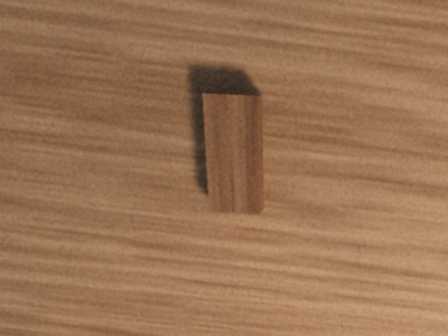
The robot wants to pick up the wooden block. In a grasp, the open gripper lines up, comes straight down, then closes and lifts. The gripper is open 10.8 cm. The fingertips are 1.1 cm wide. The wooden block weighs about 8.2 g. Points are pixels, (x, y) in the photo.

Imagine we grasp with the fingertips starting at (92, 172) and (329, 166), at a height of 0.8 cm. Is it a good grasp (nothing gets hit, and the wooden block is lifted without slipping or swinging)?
Yes
